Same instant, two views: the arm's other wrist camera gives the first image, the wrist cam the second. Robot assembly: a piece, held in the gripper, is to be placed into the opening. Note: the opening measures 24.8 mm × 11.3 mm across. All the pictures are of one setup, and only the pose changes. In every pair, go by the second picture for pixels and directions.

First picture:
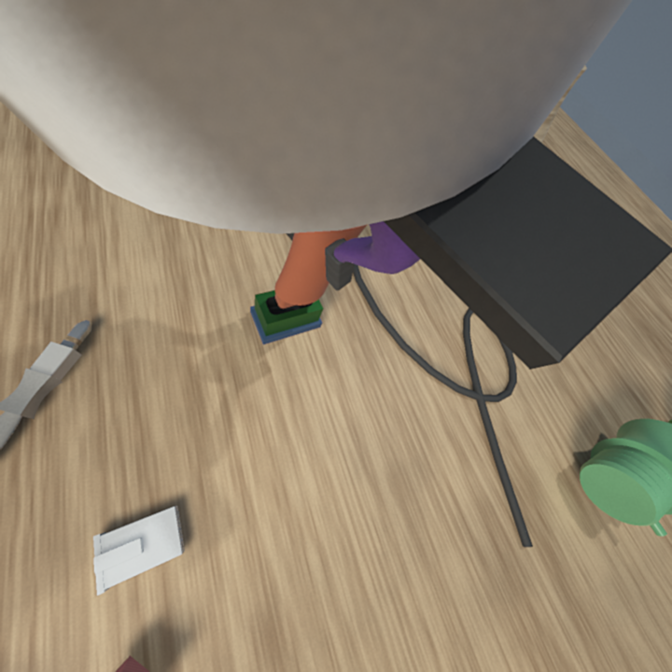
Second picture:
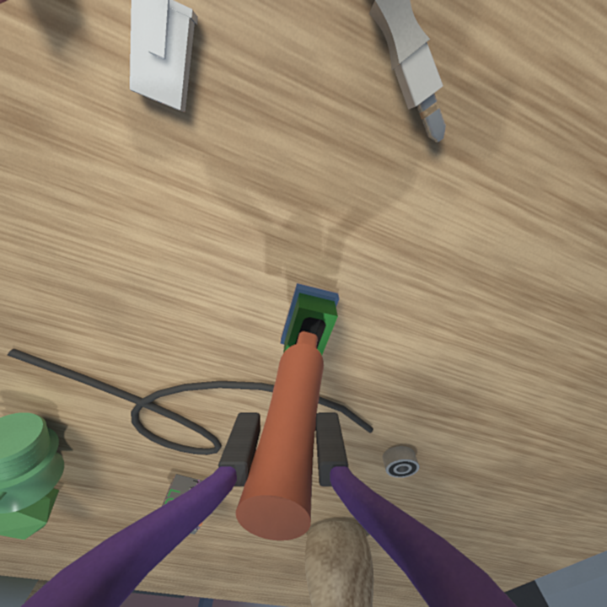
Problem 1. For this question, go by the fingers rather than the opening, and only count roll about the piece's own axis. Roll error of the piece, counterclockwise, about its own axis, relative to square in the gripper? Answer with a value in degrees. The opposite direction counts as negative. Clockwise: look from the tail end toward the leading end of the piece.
-13
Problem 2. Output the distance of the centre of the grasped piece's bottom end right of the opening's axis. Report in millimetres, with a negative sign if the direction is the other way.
-2.2
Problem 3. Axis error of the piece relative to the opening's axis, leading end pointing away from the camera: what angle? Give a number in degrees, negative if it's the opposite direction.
-1
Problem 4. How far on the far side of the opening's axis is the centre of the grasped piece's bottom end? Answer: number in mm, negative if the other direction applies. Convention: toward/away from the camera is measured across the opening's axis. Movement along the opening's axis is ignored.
1.6

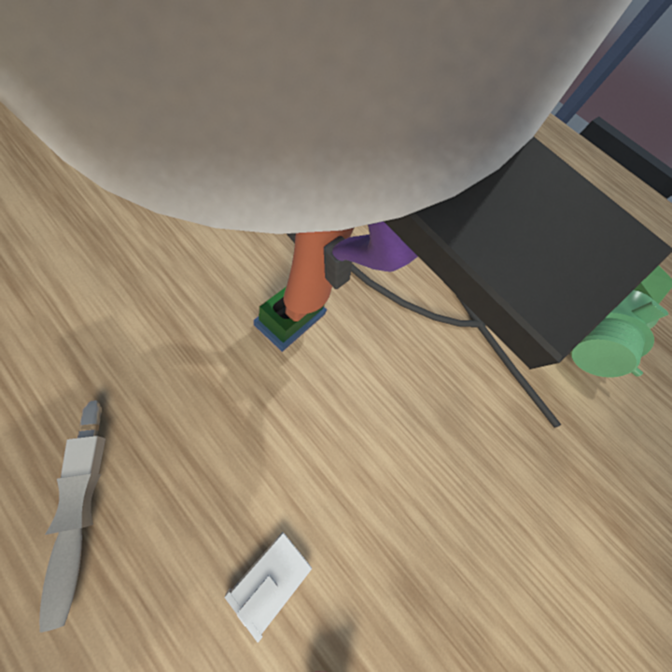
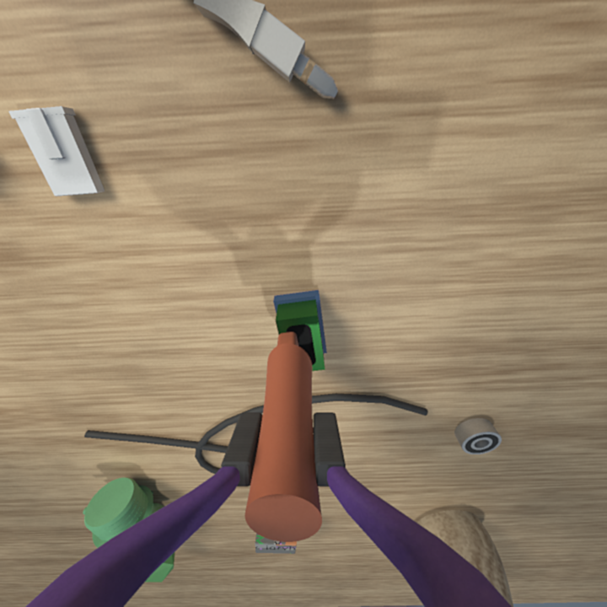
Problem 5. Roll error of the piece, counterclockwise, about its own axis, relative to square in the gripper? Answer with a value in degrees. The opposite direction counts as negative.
8
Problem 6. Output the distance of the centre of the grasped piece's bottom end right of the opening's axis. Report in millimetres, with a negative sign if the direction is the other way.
-5.1
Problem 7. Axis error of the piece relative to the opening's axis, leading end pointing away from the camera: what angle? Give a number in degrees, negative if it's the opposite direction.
0
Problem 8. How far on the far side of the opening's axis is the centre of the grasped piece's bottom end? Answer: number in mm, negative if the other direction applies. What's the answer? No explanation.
2.3

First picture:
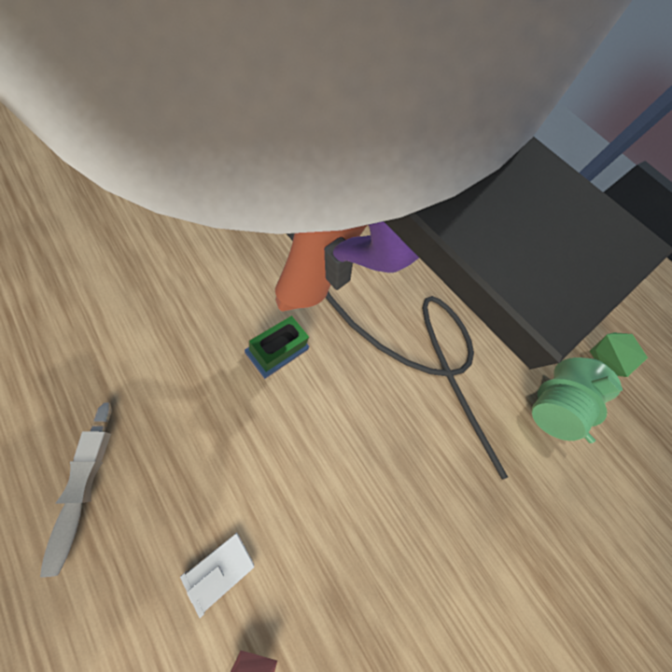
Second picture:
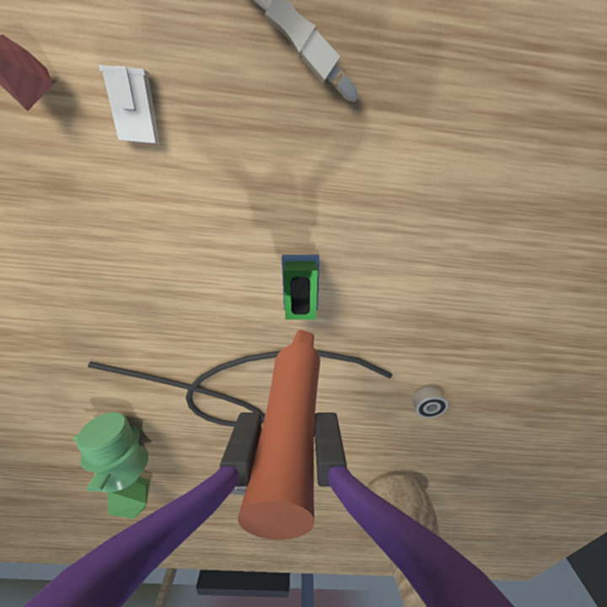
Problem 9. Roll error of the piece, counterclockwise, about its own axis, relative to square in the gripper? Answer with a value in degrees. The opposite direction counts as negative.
-18
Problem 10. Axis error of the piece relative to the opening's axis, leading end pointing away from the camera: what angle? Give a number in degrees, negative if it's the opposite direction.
-3
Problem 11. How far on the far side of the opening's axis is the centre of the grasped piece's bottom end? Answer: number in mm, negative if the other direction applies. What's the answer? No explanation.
6.6
